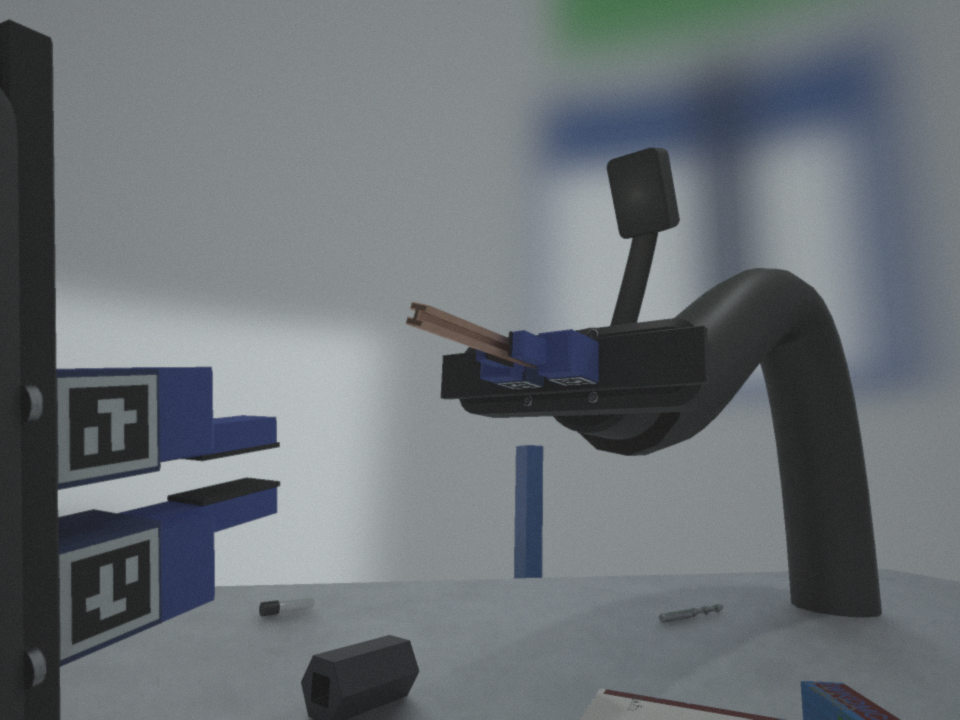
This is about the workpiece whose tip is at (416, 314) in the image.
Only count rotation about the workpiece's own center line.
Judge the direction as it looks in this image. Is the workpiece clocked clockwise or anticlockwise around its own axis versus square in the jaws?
Clockwise
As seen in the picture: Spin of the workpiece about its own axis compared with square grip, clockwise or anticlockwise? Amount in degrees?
Clockwise, 17 deg
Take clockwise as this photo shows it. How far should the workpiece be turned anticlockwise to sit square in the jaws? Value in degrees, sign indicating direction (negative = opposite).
17
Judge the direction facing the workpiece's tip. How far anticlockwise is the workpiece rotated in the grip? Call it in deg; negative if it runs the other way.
-17
